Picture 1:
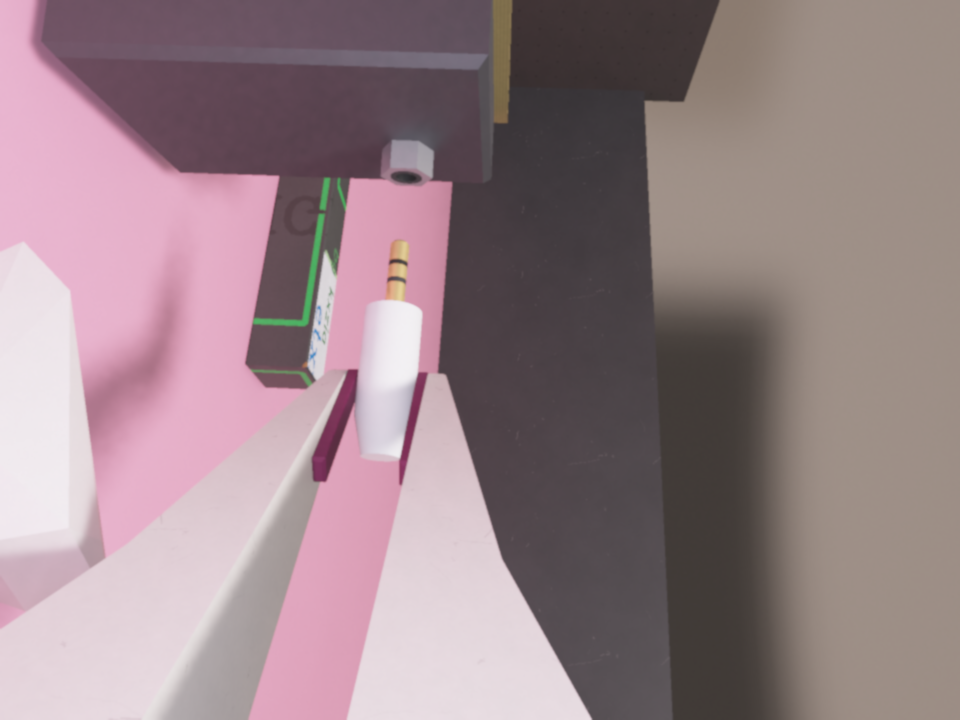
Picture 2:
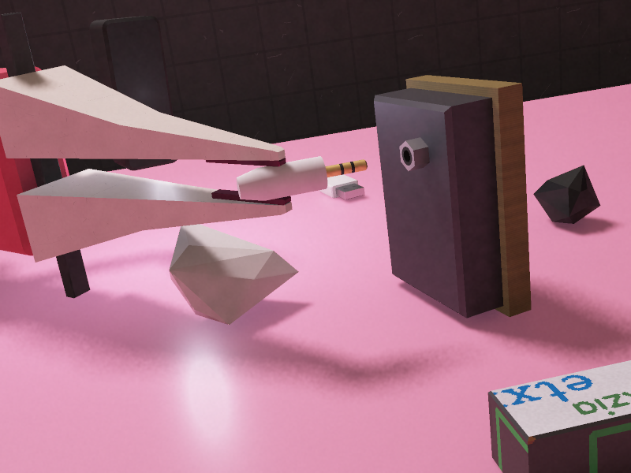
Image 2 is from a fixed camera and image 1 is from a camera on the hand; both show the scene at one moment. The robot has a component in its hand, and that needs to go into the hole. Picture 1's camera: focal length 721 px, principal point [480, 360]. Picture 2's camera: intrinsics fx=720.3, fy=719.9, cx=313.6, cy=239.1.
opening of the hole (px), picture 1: [406, 177]
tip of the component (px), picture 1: [400, 242]
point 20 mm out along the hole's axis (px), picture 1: [399, 278]
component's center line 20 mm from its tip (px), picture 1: [390, 342]
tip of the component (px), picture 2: [366, 164]
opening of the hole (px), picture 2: [407, 156]
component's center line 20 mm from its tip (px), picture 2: [304, 176]
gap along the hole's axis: 14 mm
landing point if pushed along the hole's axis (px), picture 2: [404, 155]
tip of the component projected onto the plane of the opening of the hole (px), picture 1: [404, 173]
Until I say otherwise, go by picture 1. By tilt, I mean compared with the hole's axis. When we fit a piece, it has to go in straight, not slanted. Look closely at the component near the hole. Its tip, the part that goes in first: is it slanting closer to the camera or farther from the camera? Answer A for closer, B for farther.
B
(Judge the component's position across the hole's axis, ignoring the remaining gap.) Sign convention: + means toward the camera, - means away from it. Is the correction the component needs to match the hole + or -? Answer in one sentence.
The correction is -.
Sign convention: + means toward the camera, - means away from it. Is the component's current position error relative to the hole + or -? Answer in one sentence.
The error is +.
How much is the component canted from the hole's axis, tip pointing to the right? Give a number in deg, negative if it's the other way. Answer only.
+1
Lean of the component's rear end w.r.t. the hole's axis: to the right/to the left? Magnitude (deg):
1 degree left
